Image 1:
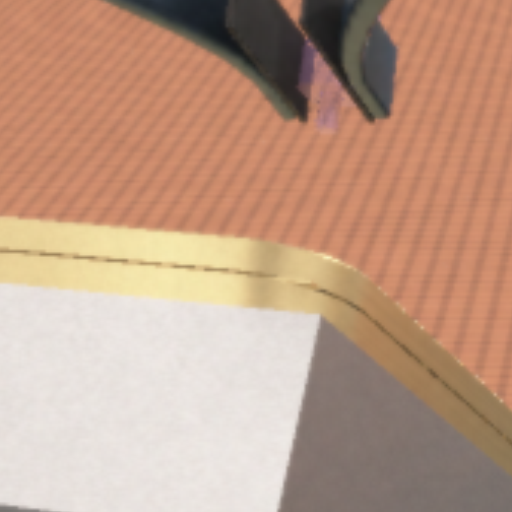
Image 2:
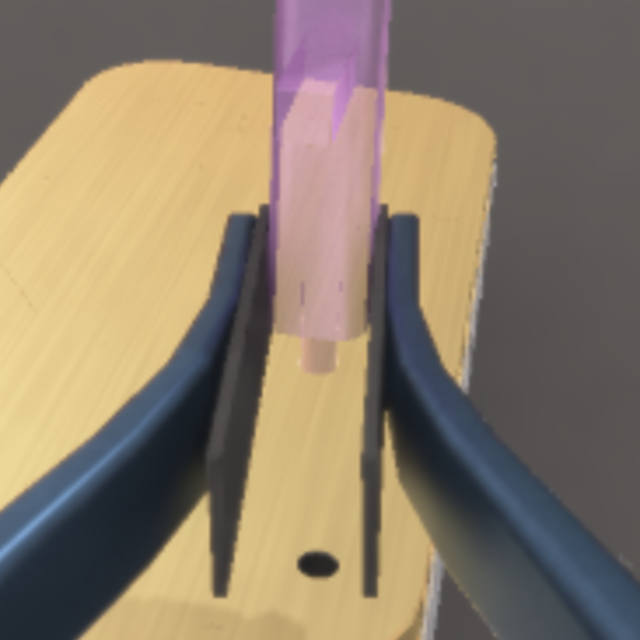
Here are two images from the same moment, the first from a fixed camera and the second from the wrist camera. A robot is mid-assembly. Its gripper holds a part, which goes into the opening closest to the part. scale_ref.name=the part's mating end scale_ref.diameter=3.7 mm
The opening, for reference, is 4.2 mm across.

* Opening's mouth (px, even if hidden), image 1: (308, 274)
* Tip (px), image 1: (325, 130)
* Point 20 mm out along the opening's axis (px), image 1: (333, 159)
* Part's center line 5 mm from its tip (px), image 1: (330, 101)
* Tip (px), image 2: (318, 365)
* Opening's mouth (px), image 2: (318, 564)
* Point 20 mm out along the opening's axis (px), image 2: (335, 398)
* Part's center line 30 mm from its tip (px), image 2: (330, 87)
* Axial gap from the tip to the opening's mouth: 24.4 mm
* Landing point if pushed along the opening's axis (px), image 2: (297, 570)
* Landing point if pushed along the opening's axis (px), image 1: (294, 270)
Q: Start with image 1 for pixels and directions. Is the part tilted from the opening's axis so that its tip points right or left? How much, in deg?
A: Right, 3°
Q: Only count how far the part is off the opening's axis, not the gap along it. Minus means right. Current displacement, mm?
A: 2.4 mm
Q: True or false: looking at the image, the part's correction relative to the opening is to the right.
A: True
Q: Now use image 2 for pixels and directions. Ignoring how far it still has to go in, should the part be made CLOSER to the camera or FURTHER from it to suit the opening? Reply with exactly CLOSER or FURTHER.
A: FURTHER
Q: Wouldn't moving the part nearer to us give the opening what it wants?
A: No
